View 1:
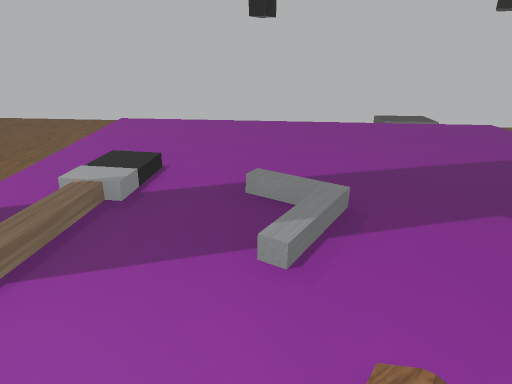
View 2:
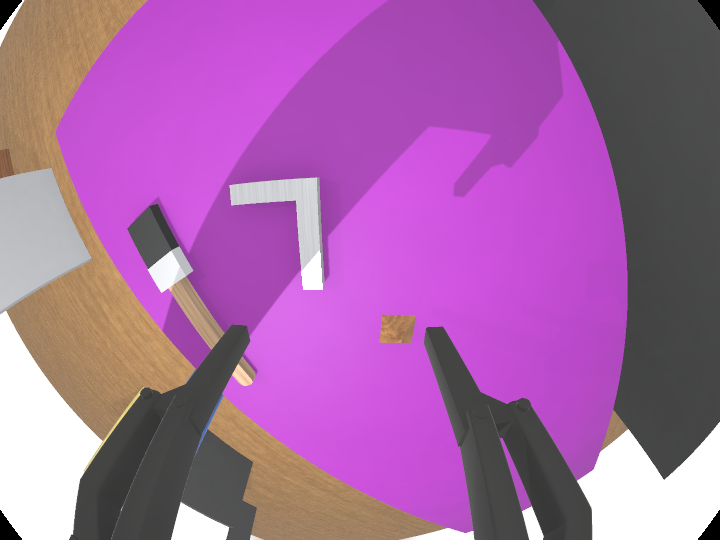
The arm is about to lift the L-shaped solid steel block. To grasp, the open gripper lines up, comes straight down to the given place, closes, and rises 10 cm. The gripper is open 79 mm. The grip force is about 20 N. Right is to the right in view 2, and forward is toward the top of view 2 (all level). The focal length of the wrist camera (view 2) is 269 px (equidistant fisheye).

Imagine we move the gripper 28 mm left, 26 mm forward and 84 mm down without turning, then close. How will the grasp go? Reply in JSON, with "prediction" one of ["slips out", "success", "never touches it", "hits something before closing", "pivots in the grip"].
{"prediction": "never touches it"}

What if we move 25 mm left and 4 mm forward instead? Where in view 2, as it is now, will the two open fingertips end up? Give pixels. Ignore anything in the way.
[202, 324] and [369, 330]

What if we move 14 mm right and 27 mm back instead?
[286, 380] and [444, 378]

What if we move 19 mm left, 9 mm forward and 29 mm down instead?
[232, 288] and [377, 289]

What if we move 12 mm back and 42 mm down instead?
[276, 311] and [407, 312]

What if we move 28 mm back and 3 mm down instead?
[262, 373] and [416, 376]

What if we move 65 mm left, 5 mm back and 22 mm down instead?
[170, 312] and [289, 319]

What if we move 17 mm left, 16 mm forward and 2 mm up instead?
[206, 303] and [387, 306]

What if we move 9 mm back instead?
[252, 348] and [422, 351]
